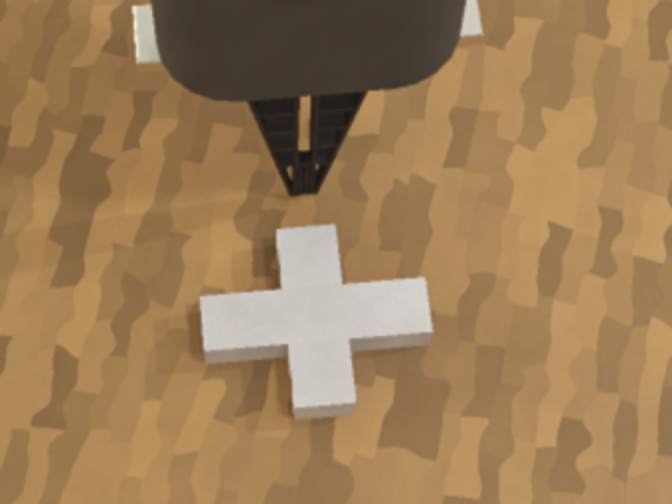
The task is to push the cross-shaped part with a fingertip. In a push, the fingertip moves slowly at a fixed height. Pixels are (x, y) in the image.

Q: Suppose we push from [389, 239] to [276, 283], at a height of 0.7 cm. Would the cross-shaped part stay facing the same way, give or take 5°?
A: No.
